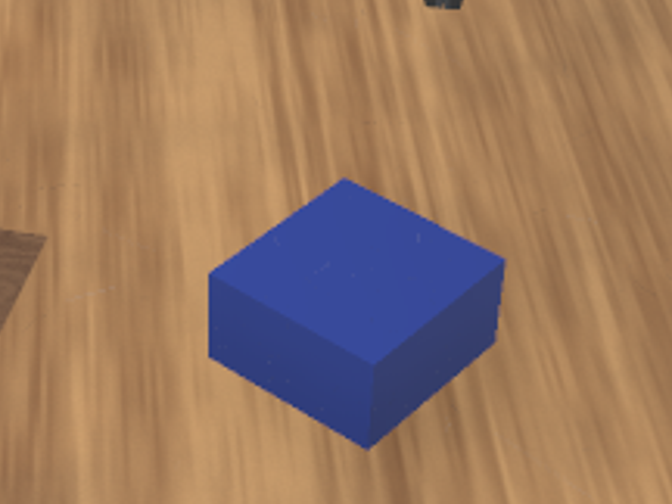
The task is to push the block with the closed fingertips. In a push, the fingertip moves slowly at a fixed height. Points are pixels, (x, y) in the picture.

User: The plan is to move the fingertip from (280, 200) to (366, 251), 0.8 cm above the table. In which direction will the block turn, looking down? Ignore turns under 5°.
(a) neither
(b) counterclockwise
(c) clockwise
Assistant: c
